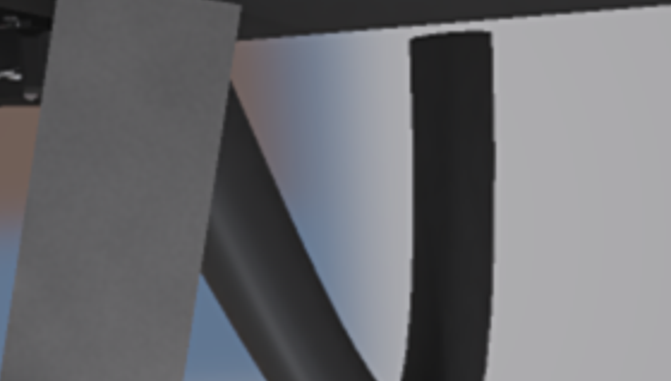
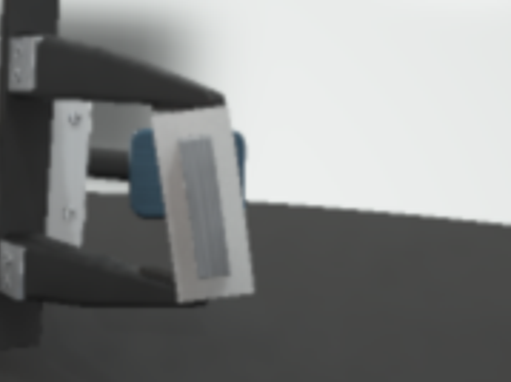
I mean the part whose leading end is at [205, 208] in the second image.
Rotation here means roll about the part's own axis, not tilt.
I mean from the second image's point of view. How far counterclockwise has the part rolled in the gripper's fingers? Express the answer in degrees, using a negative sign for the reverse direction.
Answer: 13.0

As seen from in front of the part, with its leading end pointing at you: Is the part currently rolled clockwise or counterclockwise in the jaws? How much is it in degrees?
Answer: 13.0° counterclockwise

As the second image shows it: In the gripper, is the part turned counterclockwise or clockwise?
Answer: Counterclockwise

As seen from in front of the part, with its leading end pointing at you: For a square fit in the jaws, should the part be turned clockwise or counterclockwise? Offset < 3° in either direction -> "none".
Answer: Clockwise
